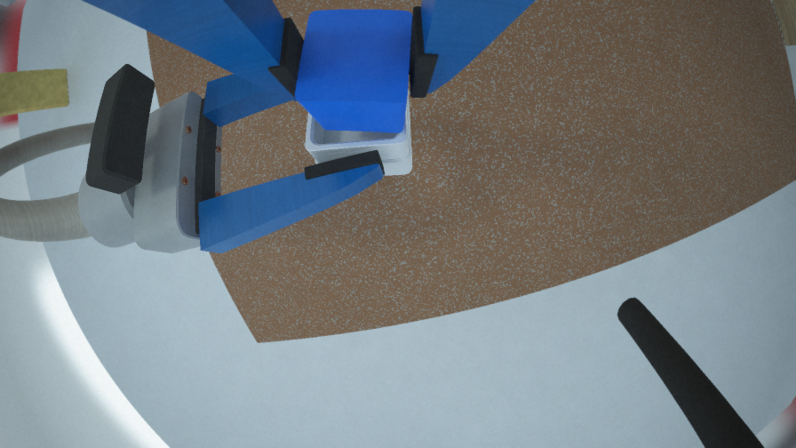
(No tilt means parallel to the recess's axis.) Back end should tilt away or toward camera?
away

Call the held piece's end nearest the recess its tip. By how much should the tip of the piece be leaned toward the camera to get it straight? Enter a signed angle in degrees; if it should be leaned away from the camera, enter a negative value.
14°

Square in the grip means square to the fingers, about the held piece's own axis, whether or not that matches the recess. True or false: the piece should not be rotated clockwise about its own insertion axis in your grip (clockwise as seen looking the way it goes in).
True

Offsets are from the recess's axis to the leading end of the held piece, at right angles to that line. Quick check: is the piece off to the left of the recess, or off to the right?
It's off to the right.

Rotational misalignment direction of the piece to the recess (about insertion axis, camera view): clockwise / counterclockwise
clockwise

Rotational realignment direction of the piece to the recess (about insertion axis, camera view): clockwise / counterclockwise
counterclockwise

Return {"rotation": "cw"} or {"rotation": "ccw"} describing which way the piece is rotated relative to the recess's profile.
{"rotation": "cw"}
